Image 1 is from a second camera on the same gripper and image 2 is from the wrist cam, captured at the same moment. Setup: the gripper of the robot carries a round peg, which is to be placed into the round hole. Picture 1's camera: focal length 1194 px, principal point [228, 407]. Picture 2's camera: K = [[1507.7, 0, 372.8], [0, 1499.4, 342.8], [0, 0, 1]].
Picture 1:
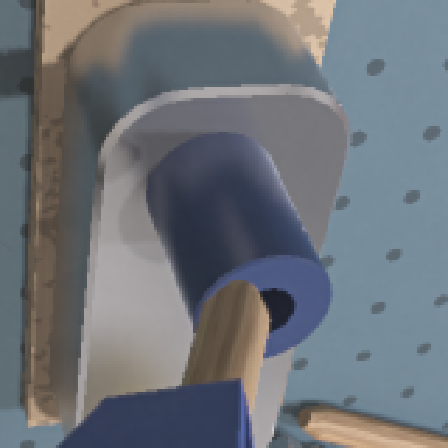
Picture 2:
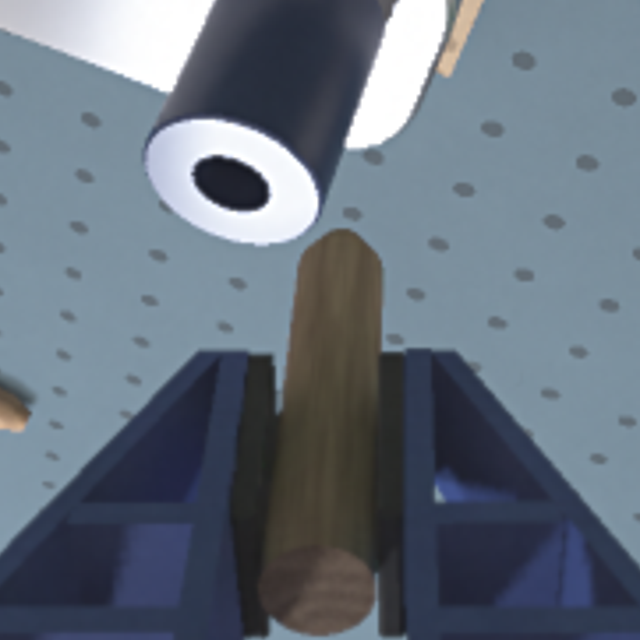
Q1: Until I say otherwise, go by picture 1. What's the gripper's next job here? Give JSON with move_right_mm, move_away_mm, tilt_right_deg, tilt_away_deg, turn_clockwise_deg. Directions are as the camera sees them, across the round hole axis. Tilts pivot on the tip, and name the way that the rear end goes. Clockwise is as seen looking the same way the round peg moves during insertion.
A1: {"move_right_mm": 1.7, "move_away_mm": 13.5, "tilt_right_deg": 20, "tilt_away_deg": 18, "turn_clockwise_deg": 0}
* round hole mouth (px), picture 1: [264, 312]
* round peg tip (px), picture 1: [240, 295]
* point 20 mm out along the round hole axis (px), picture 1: [318, 439]
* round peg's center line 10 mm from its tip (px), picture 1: [227, 352]
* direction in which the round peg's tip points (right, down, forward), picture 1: [0.14, -0.64, 0.75]
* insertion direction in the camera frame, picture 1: [-0.28, -0.74, 0.61]
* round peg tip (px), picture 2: [342, 248]
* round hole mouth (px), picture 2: [231, 184]
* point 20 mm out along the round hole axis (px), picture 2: [160, 353]
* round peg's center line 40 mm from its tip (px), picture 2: [321, 540]
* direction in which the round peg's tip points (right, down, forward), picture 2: [0.02, -0.52, 0.85]
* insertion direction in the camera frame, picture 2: [0.25, -0.79, 0.56]
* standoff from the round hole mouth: 8 mm
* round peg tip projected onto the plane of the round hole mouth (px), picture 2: [366, 180]
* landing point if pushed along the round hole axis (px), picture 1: [219, 244]
